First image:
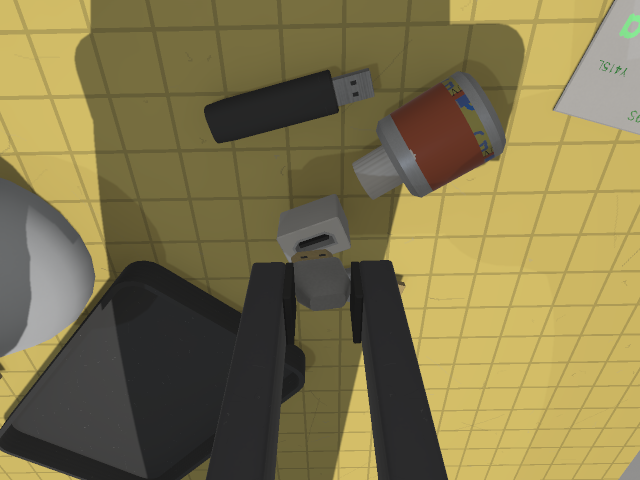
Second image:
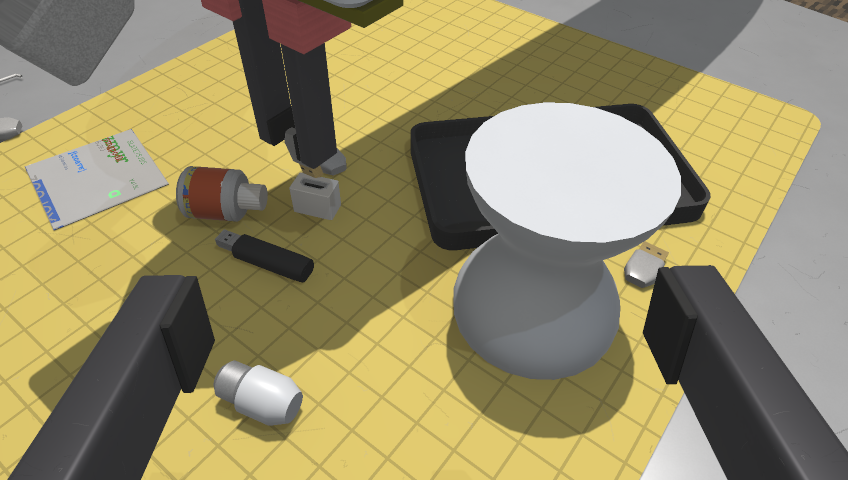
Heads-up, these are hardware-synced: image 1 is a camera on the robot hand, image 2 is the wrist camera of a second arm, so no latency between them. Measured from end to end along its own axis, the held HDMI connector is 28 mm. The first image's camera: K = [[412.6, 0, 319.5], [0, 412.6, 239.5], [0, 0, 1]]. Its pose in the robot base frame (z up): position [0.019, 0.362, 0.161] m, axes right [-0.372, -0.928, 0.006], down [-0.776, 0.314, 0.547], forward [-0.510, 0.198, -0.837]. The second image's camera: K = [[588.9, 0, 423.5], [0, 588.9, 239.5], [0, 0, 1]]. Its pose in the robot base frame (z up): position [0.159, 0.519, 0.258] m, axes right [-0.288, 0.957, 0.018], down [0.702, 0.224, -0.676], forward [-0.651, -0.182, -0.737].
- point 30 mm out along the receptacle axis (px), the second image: [307, 140]
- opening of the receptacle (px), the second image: [313, 184]
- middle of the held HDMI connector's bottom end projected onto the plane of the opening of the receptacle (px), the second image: [314, 185]
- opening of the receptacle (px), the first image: [314, 243]

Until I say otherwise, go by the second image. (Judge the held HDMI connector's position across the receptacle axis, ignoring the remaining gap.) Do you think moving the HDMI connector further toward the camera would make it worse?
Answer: Yes

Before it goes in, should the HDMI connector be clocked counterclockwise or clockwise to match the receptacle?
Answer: counterclockwise

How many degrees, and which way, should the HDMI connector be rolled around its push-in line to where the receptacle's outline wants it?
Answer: 21° counterclockwise.
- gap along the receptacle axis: 8.8 mm
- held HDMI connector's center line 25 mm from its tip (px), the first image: [326, 296]

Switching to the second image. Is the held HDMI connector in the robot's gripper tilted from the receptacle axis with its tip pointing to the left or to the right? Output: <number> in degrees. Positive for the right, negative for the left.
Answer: 12

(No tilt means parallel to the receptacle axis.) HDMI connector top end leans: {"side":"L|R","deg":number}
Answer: {"side":"L","deg":12}
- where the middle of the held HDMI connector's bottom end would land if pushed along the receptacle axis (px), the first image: [311, 241]
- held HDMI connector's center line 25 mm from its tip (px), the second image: [296, 136]
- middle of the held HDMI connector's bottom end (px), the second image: [312, 173]

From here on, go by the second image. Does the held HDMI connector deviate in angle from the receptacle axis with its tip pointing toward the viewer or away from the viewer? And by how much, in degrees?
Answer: toward, 4°

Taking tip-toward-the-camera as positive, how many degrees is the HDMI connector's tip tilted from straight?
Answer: 4 degrees
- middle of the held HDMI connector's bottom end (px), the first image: [311, 256]
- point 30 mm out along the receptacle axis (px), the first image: [313, 299]

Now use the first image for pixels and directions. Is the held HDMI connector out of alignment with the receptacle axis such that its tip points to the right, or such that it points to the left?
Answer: left

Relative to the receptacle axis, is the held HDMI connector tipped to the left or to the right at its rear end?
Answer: right
